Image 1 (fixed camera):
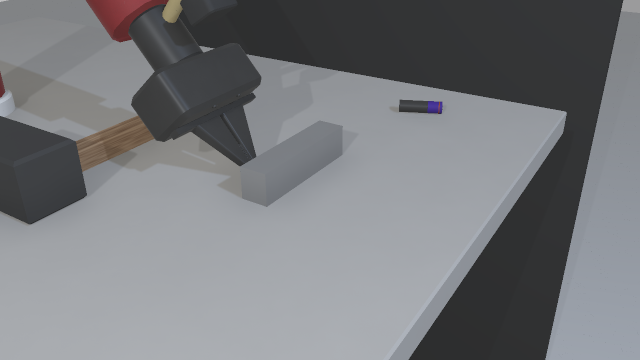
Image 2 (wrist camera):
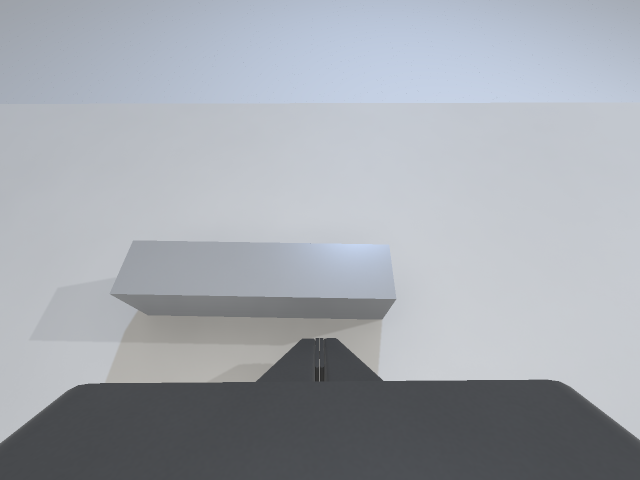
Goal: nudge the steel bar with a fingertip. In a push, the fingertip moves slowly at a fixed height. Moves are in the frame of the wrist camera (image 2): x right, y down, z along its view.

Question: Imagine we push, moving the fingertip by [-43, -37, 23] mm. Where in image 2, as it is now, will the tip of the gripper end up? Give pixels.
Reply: [237, 259]

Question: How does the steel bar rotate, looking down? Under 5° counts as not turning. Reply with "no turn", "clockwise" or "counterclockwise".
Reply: no turn

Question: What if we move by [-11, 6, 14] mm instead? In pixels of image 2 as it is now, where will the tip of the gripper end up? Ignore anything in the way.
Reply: [297, 346]

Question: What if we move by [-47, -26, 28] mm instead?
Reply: [234, 278]

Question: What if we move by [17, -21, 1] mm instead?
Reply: [355, 298]
